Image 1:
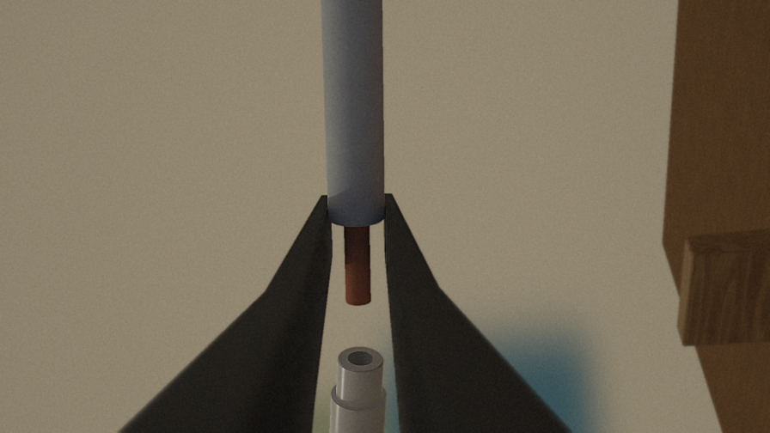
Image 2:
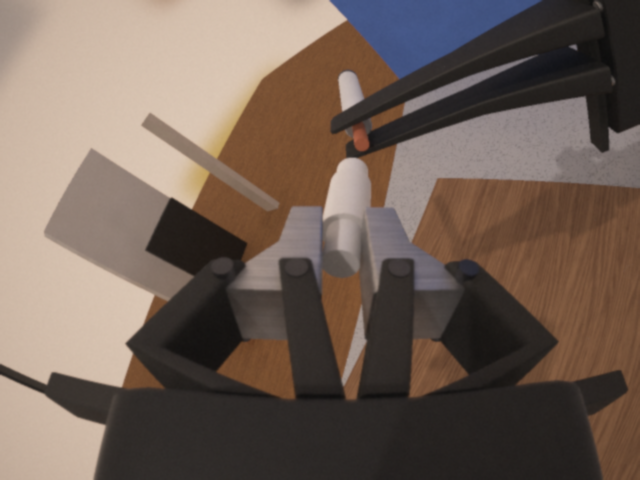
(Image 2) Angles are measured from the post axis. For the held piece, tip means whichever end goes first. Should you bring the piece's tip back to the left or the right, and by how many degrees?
The left, 6.9°
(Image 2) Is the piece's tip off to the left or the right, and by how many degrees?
The right, 6.9°
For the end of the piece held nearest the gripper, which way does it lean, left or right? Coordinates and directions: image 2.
left
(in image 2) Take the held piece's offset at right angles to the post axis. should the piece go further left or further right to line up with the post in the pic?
further right
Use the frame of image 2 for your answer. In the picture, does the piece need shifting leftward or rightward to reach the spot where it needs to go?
It needs shifting rightward.
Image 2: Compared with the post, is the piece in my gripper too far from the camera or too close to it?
It's too far from the camera.
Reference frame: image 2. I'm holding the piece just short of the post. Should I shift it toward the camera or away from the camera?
I should shift it toward the camera.
